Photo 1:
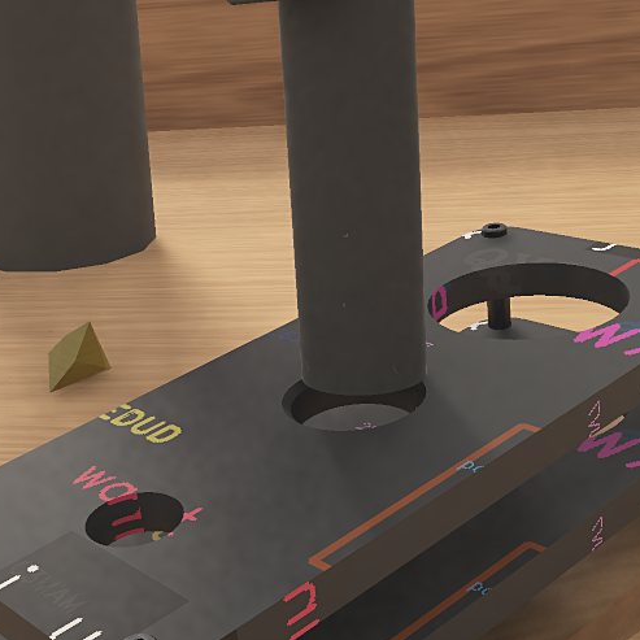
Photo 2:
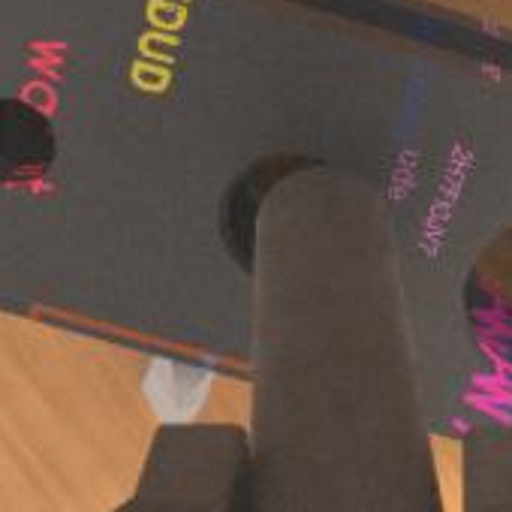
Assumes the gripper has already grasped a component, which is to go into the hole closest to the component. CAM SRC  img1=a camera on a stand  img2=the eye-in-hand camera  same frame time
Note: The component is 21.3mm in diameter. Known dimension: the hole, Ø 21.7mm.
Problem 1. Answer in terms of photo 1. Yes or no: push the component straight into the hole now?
No. Tilt the component's tail end 3° left and 7° to the near side, pivoting on its tip. Shift the component 2.2 mm left and 4.4 mm to the near side. Then push it straight in.
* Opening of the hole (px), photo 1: (353, 395)
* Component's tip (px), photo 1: (363, 374)
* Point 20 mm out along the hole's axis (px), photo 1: (340, 288)
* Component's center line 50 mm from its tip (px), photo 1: (349, 81)
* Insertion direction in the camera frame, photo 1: [0.17, 0.90, 0.40]
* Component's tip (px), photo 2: (323, 228)
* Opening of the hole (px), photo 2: (293, 223)
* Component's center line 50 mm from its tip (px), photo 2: (337, 409)
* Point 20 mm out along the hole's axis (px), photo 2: (276, 286)
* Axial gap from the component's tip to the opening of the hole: 1.6 mm
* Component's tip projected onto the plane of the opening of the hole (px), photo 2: (324, 223)
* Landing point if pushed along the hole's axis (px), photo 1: (364, 383)
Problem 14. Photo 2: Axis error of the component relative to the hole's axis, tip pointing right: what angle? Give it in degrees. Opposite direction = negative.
-8
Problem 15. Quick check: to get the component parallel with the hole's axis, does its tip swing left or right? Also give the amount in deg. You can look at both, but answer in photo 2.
Right, 8°
